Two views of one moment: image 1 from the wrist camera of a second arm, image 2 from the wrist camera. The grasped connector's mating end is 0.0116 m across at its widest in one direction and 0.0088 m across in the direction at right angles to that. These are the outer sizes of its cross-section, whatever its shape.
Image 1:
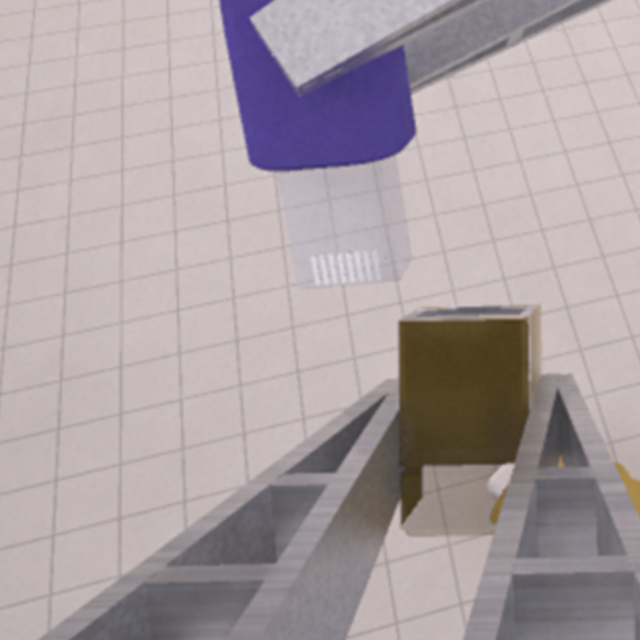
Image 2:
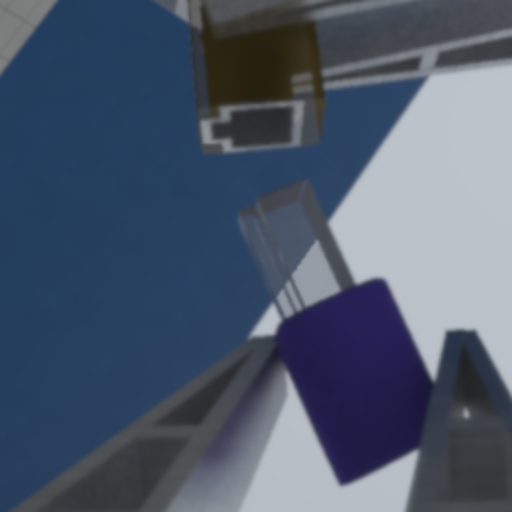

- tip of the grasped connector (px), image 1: (357, 274)
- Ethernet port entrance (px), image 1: (472, 312)
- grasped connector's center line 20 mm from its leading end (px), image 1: (328, 107)
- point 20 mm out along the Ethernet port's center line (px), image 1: (470, 141)
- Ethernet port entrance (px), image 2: (262, 127)
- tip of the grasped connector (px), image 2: (278, 199)
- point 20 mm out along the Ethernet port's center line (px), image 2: (279, 292)
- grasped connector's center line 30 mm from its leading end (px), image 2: (377, 416)
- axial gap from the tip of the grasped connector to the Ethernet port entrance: 4.8 mm
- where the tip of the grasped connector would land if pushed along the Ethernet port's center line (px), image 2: (275, 163)
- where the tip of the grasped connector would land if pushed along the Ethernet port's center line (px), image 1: (357, 316)

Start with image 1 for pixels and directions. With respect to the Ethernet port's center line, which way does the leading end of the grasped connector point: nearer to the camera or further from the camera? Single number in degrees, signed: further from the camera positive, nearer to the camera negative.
16.4

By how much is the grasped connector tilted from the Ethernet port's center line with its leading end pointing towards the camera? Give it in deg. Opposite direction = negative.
-16.4

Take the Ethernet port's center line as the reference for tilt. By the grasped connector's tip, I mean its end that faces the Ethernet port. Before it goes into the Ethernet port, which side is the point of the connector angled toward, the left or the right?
It's angled toward the right.

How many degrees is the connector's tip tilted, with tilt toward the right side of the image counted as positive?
7.5°

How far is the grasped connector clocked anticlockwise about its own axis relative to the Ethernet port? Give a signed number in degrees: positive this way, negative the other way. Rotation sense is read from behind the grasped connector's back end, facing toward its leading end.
-1.7

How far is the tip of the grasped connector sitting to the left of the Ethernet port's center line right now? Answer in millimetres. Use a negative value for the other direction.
13.1
